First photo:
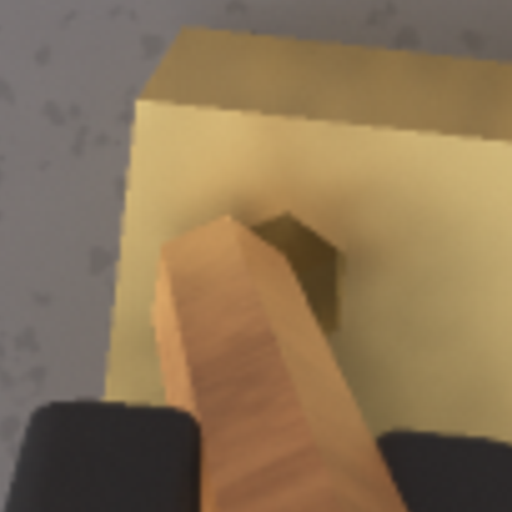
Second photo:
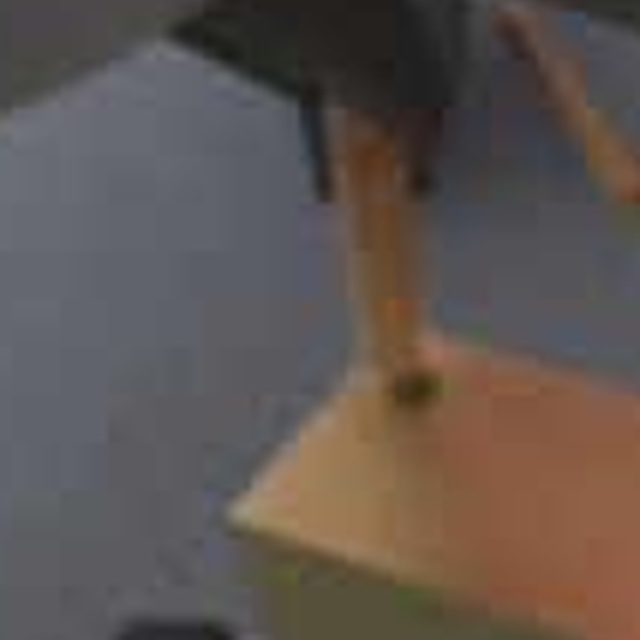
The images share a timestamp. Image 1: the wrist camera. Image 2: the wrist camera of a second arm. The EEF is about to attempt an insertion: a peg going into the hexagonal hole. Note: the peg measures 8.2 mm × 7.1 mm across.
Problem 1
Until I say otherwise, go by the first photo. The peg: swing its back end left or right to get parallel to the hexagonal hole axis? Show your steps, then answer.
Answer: Tip at [219, 287]
30 mm back along its center line: [260, 418]
If it were straight, that would be at [194, 410]
The difference has a component of 65.7 px right
At about 22.43 px/mm, that's 65.7 / 22.43 = 2.9 mm
Its back end leans asin(2.9 / 30) = 6° that way, so its tip points left
Answer: Left

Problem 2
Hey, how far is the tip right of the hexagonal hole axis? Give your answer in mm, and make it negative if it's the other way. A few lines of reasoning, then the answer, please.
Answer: Tip at [219, 287], hexagonal hole at [279, 285]
Gap along the axis ≈ 3.9 mm
Pushed straight in, it lands at [221, 275]
Its miss has a component of 57.7 px left
Scale that way ≈ 17.28 px/mm
Offset = 57.7 / 17.28 = 3.3 mm
Answer: -3.3

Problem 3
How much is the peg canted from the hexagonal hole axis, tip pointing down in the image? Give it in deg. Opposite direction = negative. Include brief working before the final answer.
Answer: Tip at [219, 287]
30 mm back along its center line: [260, 418]
If it were straight, that would be at [194, 410]
The difference has a component of 8.1 px down in the image
At about 22.72 px/mm, that's 8.1 / 22.72 = 0.4 mm
Its back end leans asin(0.4 / 30) = 1° that way, so its tip points up in the image
Answer: -1

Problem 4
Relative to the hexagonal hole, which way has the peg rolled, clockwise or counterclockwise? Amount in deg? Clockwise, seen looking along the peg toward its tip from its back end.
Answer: 0 degrees

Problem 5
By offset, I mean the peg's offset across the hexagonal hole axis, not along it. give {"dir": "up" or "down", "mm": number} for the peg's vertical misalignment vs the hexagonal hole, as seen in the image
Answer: {"dir": "up", "mm": 0.6}

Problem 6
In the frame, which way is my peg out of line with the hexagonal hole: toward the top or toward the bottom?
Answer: top
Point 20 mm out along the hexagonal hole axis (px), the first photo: [274, 359]
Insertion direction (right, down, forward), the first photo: [0.04, 0.05, 1.00]
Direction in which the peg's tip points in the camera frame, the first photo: [-0.06, 0.04, 1.00]
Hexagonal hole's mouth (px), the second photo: [415, 388]
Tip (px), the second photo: [388, 357]
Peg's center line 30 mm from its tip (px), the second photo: [368, 171]
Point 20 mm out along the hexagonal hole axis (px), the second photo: [390, 265]
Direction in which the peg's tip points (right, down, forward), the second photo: [-0.01, 0.77, 0.63]
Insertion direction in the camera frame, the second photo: [0.08, 0.80, 0.60]
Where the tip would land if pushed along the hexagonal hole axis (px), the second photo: [393, 380]
